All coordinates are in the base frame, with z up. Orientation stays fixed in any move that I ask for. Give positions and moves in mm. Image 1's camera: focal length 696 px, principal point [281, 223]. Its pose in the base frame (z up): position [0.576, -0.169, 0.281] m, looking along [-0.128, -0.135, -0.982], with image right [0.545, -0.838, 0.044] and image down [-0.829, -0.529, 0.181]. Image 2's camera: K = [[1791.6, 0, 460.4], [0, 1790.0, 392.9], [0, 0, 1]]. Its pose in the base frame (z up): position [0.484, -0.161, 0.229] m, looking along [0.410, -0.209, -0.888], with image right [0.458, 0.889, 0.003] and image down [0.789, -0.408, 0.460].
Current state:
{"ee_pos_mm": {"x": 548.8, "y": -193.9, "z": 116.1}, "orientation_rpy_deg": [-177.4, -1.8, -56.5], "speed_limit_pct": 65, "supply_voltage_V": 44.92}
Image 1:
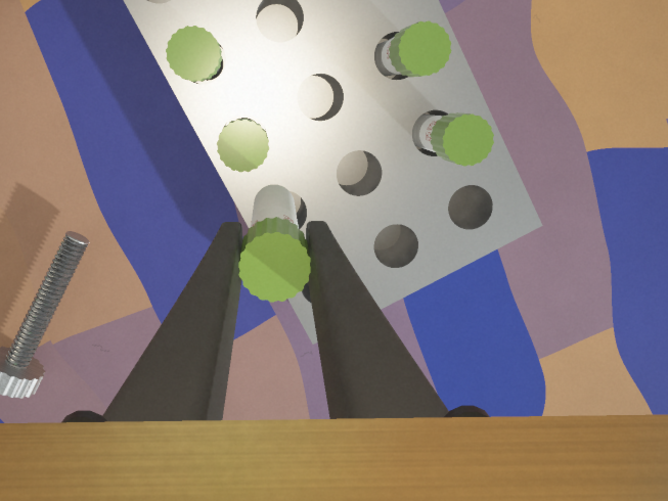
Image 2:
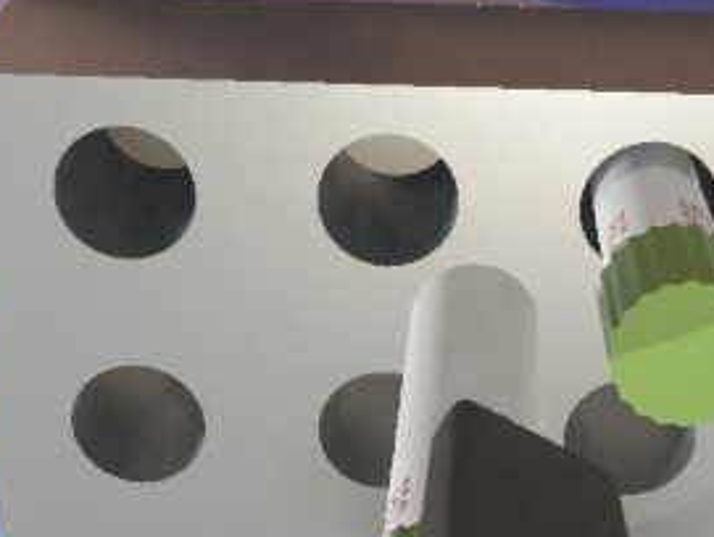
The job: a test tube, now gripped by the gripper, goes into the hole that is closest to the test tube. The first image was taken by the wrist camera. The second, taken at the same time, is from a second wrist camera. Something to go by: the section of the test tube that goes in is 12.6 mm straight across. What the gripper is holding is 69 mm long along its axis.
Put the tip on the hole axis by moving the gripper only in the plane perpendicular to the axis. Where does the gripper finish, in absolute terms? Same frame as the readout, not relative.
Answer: {"x": 544.4, "y": -202.5, "z": 116.1}
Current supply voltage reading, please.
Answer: 44.92 V
